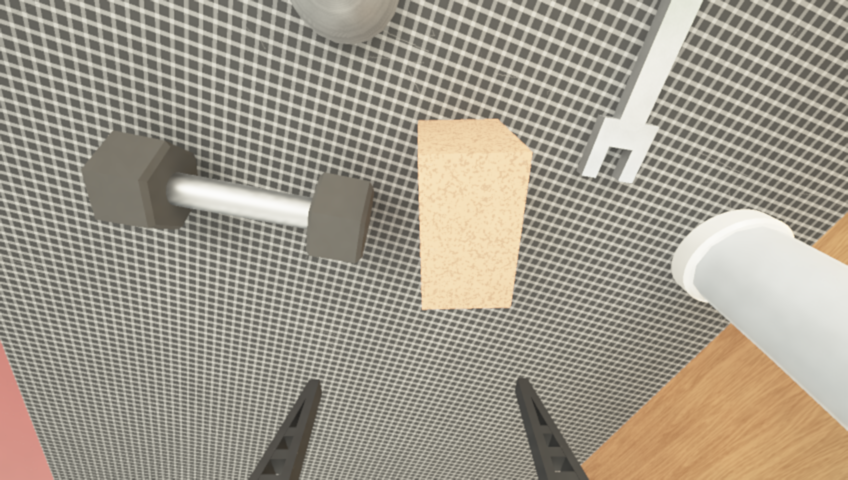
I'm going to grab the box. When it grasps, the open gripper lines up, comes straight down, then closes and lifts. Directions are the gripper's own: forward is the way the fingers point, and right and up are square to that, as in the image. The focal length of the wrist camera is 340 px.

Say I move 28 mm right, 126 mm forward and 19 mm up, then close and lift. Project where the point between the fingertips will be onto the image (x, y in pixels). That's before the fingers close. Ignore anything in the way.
(459, 211)

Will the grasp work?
Yes.

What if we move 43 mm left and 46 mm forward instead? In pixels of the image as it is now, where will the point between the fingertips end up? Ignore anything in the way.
(335, 309)

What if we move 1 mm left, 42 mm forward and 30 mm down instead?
(416, 354)
